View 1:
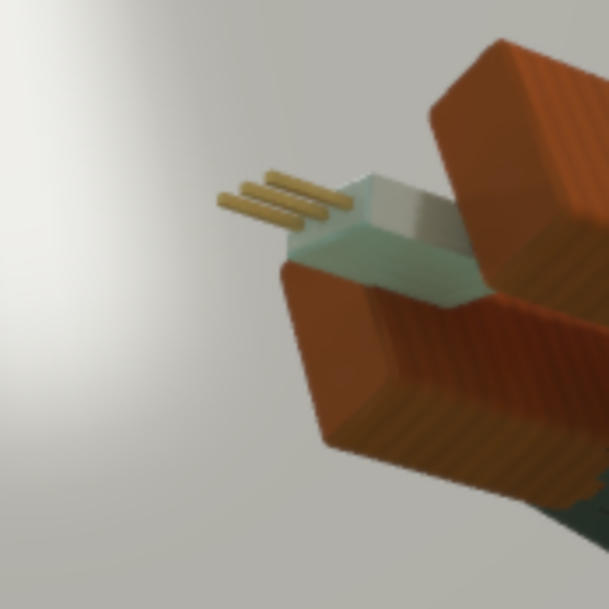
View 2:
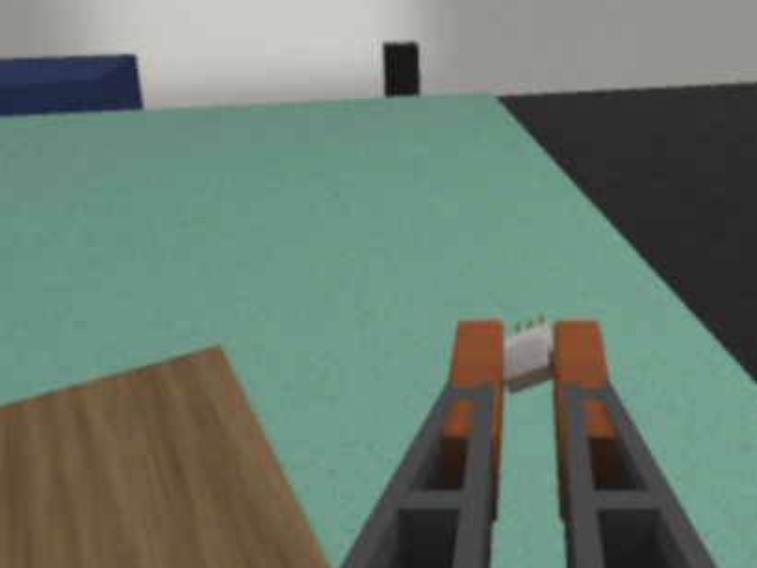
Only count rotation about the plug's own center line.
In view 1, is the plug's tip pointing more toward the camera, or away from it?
toward
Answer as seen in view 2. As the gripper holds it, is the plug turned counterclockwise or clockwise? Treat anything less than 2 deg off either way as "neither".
counterclockwise
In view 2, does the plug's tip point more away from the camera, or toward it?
away
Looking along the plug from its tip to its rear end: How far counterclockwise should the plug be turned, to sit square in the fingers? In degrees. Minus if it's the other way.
23.2
